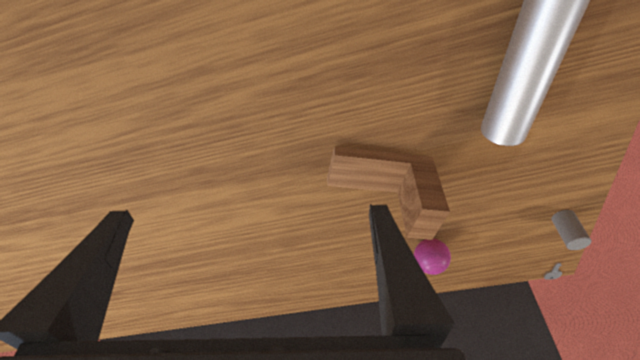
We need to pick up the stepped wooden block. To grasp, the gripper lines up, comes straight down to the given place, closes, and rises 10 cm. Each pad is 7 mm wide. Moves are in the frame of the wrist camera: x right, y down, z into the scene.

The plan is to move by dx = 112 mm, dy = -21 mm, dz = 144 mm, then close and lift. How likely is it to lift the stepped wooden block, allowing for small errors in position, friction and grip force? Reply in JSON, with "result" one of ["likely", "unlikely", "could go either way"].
{"result": "could go either way"}

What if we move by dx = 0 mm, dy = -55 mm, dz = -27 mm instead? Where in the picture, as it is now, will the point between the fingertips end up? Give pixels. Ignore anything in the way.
(234, 54)

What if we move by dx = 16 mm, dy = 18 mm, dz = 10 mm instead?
(291, 251)

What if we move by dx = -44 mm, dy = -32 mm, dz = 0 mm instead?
(141, 132)

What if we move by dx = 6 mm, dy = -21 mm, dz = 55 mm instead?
(279, 166)
